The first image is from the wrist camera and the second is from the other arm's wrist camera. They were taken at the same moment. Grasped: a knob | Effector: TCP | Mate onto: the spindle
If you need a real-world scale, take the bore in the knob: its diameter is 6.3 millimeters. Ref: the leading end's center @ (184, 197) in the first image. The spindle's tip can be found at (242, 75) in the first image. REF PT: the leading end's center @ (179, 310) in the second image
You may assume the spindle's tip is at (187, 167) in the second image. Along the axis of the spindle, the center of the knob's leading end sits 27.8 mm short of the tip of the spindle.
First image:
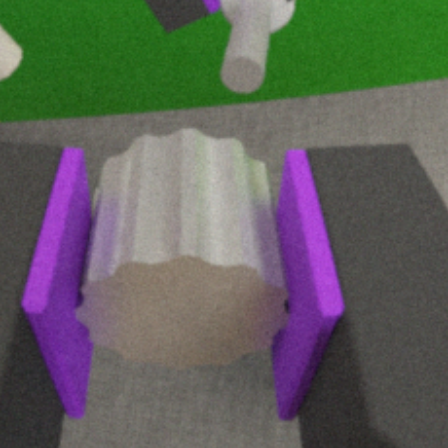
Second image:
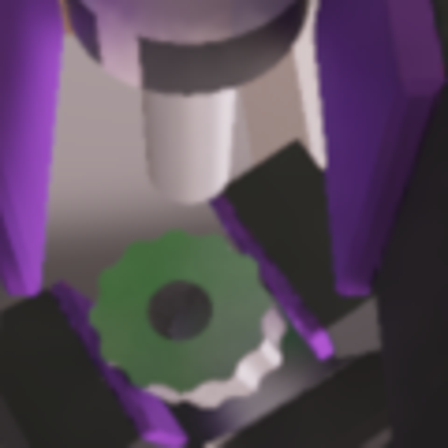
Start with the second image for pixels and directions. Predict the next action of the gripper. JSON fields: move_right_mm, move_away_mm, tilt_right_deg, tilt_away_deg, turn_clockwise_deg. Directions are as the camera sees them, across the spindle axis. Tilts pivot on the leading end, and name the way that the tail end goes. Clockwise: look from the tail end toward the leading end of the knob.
{"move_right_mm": 0.8, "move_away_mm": 3.8, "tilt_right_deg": -10, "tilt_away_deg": -5, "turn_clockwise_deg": 0}
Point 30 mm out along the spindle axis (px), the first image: (206, 236)
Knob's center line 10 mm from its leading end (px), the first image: (183, 279)
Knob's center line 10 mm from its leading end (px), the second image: (197, 326)
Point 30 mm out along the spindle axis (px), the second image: (187, 281)
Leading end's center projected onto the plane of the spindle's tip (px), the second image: (177, 212)
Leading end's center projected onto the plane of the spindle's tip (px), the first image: (224, 55)
